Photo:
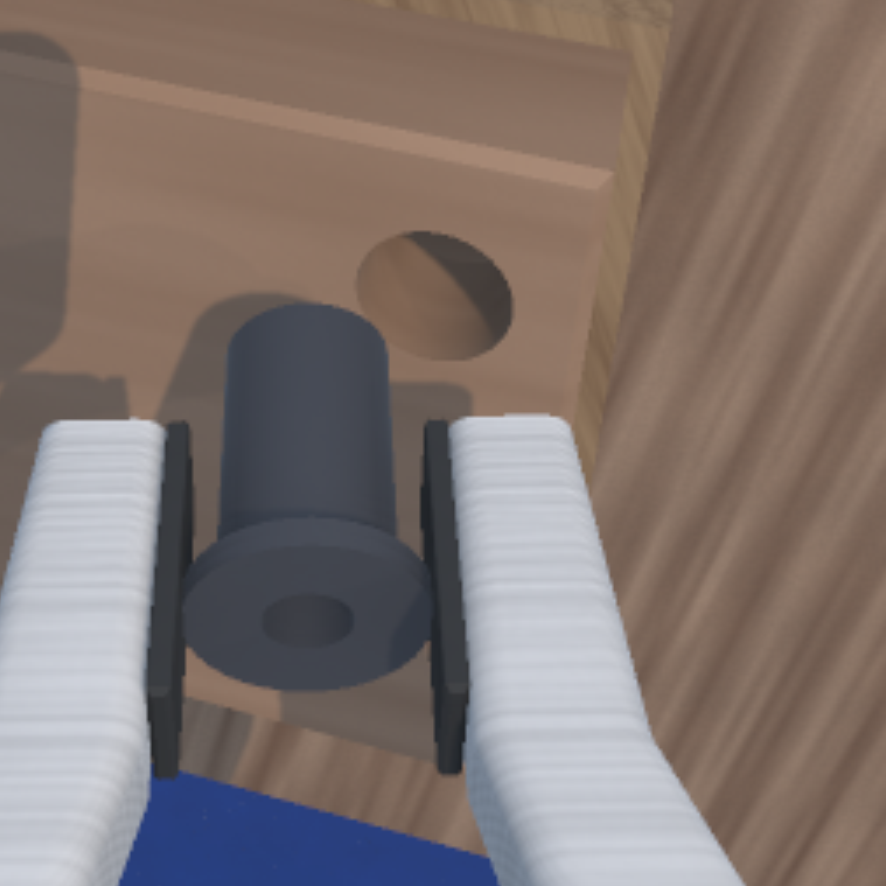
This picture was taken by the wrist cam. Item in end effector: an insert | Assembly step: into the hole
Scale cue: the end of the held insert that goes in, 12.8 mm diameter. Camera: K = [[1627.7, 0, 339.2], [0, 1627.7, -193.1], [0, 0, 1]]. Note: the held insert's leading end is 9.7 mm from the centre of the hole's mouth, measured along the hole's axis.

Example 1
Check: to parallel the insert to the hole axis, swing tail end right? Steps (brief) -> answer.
Leading end at (307, 357)
20 mm back along its center line: (307, 596)
If it were straight, that would be at (232, 560)
The difference has a component of 82.4 px right
At about 14.7 px/mm, that's 82.4 / 14.7 = 5.6 mm
Its tail end leans asin(5.6 / 20) = 16° that way, so its leading end points left
So: no
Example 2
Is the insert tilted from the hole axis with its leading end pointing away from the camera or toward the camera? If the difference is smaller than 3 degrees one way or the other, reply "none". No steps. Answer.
toward
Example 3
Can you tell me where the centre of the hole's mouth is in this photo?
(433, 297)
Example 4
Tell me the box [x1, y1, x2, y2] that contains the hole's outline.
[356, 232, 513, 361]
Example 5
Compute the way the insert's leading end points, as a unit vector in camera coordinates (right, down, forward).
[-0.02, -0.54, 0.84]
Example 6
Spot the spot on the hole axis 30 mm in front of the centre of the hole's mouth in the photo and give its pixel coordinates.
(351, 592)
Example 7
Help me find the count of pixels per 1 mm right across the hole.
12.1
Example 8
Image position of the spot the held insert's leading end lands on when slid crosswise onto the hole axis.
(410, 379)
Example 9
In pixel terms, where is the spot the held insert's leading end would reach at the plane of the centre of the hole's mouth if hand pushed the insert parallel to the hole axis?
(336, 278)
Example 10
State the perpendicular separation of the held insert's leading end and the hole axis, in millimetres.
8.4 mm
